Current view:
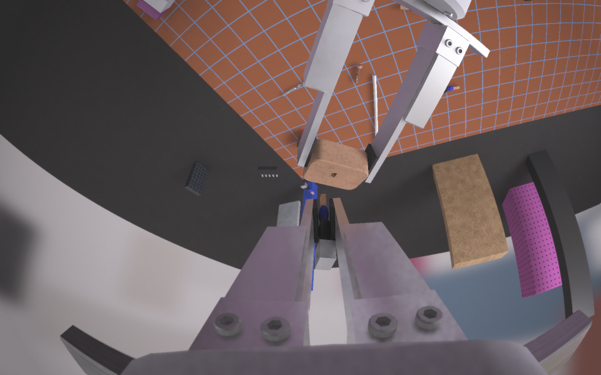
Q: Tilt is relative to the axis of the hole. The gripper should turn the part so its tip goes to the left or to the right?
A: So the tip goes to the right.

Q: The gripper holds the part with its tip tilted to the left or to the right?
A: The tip is tilted to the left.

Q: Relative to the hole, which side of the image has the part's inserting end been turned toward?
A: Left

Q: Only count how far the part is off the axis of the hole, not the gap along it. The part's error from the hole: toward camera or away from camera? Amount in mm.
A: Away from camera, 4.6 mm.

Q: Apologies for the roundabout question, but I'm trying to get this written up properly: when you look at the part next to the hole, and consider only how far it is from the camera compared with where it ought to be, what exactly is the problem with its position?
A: It's too far from the camera

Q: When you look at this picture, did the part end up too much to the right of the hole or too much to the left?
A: left

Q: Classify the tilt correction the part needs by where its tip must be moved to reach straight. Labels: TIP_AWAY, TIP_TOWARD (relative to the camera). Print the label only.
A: TIP_TOWARD
